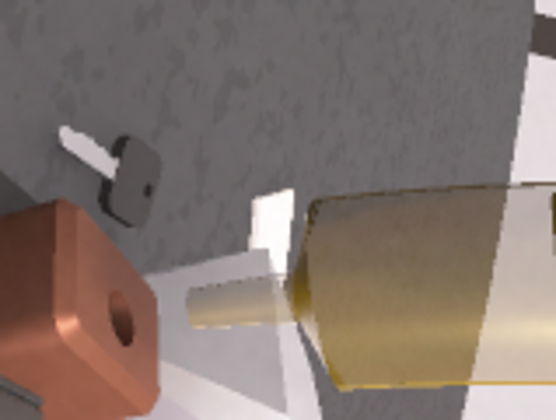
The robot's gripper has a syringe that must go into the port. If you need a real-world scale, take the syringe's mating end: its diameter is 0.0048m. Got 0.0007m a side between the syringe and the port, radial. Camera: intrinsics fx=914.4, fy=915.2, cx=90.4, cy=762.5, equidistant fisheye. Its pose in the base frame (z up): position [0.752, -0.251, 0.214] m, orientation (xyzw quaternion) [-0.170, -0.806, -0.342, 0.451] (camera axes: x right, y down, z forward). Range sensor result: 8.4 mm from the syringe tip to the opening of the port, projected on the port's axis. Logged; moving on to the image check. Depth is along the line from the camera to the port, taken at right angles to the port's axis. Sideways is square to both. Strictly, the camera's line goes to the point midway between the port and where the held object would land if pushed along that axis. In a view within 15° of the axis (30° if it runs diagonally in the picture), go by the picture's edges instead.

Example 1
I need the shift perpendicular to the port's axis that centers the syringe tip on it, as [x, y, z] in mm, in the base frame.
[-3.2, 0.1, -0.7]

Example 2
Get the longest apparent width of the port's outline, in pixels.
60

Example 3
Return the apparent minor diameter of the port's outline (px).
22

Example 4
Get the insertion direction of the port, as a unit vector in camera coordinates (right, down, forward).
[-0.90, 0.01, 0.44]

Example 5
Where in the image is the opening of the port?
[121, 318]

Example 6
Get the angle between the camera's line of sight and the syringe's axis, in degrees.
71

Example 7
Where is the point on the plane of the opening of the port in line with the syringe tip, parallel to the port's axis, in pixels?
[111, 325]

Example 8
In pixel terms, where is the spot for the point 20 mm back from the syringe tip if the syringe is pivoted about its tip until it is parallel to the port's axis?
[407, 276]

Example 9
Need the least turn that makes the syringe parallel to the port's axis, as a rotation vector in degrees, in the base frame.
[3, -3, -1]

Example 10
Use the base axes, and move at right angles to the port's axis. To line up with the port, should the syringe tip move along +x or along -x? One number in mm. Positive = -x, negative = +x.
3.2

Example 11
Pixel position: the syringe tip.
[193, 309]

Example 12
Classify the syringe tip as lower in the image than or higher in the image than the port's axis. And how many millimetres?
0.5 mm lower

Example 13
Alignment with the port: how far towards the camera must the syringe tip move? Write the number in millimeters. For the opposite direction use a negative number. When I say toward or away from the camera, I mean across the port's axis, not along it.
-3.3

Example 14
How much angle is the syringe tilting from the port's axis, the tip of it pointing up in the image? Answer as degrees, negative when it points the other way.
3

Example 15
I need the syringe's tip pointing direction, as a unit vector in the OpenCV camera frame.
[-0.89, -0.06, 0.45]

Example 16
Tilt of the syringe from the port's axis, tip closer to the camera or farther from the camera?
farther

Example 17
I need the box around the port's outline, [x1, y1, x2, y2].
[108, 289, 133, 347]

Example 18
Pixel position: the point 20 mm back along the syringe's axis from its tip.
[407, 288]
